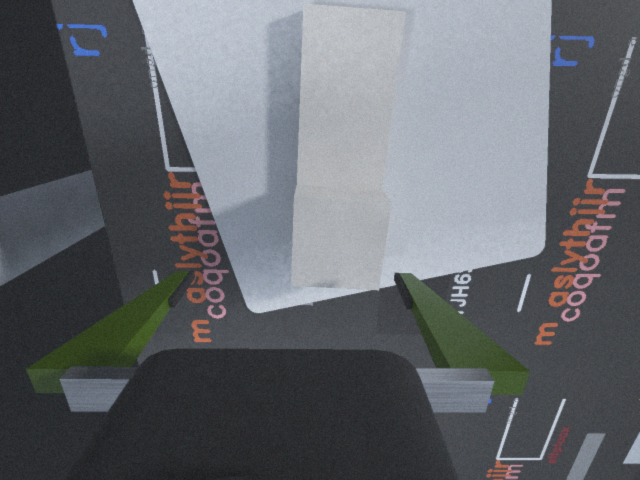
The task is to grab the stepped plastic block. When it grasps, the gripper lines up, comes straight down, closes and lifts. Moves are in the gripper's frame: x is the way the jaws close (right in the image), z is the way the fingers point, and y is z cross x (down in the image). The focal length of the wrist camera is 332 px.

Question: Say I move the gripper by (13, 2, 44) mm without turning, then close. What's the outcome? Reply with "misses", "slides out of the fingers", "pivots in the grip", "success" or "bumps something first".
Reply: success

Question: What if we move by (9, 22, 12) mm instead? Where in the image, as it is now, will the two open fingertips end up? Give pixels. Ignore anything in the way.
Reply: (222, 298) and (401, 299)

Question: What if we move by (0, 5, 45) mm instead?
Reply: (219, 248) and (378, 250)

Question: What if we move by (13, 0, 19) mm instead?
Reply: (228, 258) and (408, 260)

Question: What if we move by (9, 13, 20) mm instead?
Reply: (224, 278) and (398, 279)

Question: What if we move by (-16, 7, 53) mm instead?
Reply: (199, 245) and (352, 247)

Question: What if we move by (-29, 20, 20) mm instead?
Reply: (162, 287) and (335, 288)

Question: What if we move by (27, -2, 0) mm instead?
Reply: (246, 270) and (445, 272)
